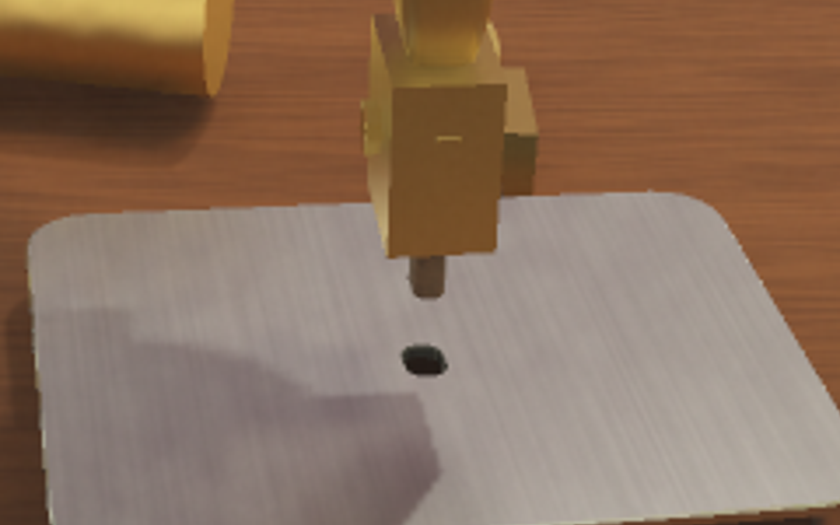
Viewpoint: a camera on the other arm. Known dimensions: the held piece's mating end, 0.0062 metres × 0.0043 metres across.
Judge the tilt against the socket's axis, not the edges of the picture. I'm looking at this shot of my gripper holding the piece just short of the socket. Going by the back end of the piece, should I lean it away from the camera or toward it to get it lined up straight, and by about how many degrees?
Away from the camera, 4°
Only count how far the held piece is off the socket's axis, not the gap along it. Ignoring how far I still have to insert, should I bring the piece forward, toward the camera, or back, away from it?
I should bring it back.
